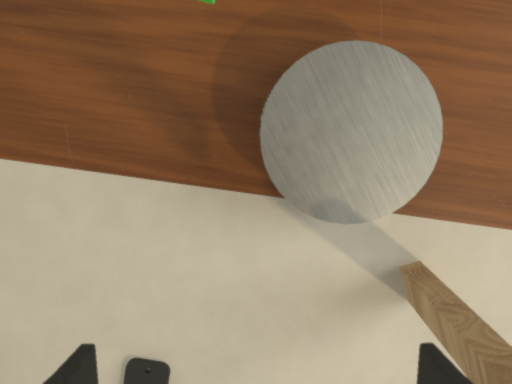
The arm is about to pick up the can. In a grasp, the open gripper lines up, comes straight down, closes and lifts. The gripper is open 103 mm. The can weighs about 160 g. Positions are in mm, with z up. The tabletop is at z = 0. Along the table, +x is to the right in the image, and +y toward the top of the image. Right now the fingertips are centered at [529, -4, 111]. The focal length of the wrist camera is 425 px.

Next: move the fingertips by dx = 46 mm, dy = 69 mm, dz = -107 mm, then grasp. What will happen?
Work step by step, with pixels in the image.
Open fingertips: [246, 135] and [438, 134]
Their height above the table: 4 mm
Way in: clear.
The fingers overlap it by 31 mm from their tips.
Width at the pads: 84 mm
Once gripped, the pads press on it head-on.
Weight: about 160 g
Center of mass: [343, 134], 2 mm horizontally from the middle of where it's gripped
The pads can hold that.
Answer: It's held firmly, and lifts cleanly.

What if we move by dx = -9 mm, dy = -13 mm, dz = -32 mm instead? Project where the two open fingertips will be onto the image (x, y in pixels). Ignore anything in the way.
[106, 351] and [362, 351]

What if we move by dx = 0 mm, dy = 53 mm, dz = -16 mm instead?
[103, 197] and [411, 196]

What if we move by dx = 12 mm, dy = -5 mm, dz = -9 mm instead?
[143, 367] and [441, 367]
